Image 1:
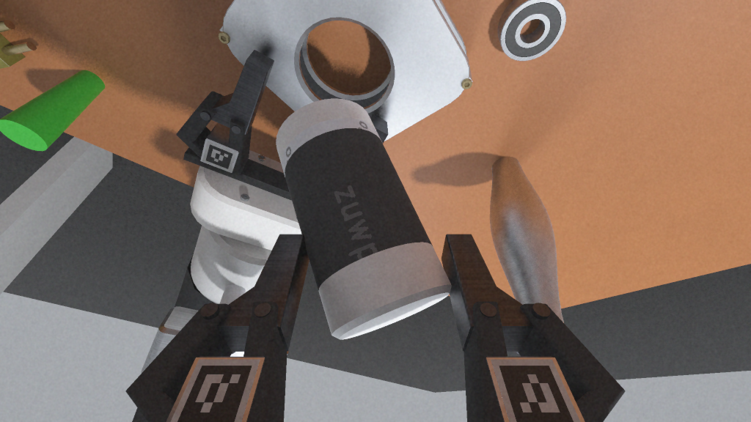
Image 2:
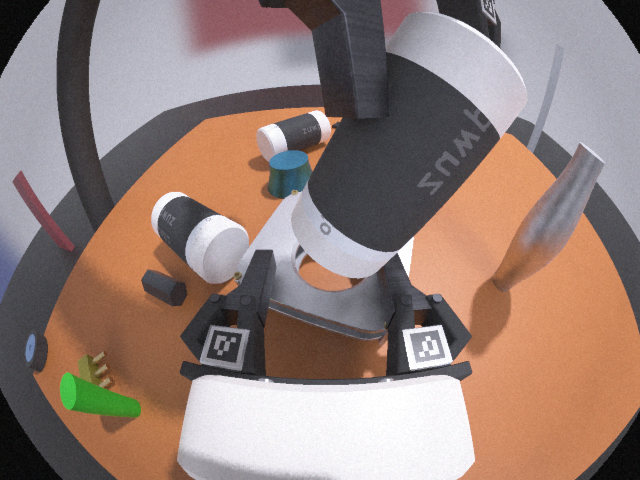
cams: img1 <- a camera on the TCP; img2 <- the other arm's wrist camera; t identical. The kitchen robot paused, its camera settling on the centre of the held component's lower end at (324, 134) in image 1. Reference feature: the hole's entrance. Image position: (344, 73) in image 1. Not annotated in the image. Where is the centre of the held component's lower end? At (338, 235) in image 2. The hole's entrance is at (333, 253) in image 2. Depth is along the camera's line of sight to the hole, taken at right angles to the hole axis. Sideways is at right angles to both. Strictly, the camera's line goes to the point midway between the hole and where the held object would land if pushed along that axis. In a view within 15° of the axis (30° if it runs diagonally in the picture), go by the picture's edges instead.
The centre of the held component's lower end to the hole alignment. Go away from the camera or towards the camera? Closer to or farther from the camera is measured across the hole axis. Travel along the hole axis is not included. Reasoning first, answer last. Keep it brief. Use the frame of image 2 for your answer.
Image 2: leading end at (338, 235), hole at (333, 253)
Image 1: leading end at (324, 134), hole at (344, 73)
Let g be the gap along the axis, d the offset away from image 2's camera, and s the offset to the right in image 2
s ≈ 2.4 mm
In image 2 it looks 8.0 mm out along the axis: 0.6 g + 0.8 d - 0.01 s = 8.0
In image 1 it looks 29.0 mm out along the axis: 0.5 g - 0.85 d + 0.18 s = 29.0
Solving: g = 32.6 mm, d = -14.4 mm
So: away

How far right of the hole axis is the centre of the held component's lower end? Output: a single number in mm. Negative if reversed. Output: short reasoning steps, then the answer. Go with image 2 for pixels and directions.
Leading end at (338, 235), hole at (333, 253)
Gap along the axis ≈ 32.8 mm
Pushed straight in, it lands at (337, 274)
Its miss has a component of 4.2 px right
Scale that way ≈ 1.73 px/mm
Offset = 4.2 / 1.73 = 2.4 mm
So: 2.4

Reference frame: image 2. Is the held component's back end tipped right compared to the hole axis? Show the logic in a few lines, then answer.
Leading end at (338, 235)
50 mm back along its center line: (407, 142)
If it were straight, that would be at (339, 126)
The difference has a component of 72.1 px right
At about 3.06 px/mm, that's 72.1 / 3.06 = 23.6 mm
Its back end leans asin(23.6 / 50) = 28° that way, so its leading end points left
So: yes

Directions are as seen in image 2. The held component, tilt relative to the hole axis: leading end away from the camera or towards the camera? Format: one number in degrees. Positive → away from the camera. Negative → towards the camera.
-5
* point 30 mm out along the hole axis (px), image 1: (334, 107)
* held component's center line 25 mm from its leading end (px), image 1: (340, 175)
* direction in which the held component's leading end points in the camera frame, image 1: [-0.35, -0.84, 0.41]
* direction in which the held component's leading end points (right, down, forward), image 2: [-0.45, 0.64, 0.62]
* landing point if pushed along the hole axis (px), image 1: (336, 96)

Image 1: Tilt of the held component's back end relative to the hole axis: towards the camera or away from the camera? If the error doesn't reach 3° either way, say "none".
none
